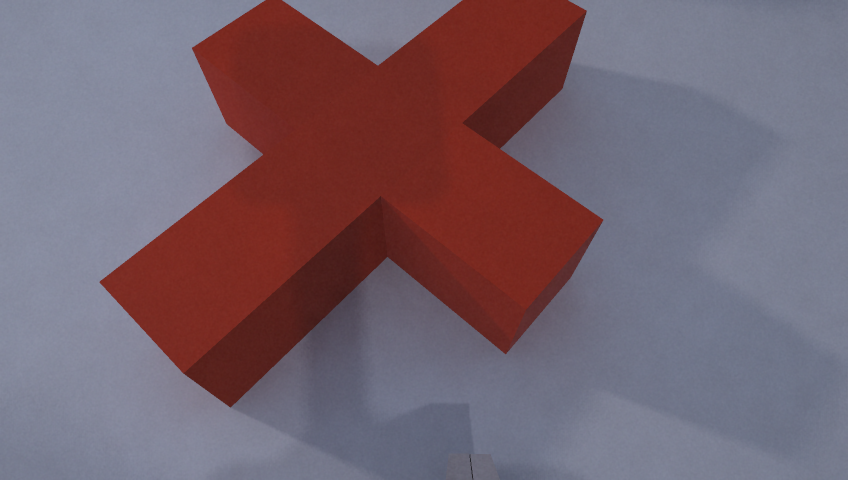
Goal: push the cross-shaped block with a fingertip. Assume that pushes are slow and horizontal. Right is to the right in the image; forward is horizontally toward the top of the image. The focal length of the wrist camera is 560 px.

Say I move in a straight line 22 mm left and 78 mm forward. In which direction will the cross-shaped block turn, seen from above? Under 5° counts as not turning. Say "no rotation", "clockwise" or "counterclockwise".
no rotation

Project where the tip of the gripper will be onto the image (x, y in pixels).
[377, 162]
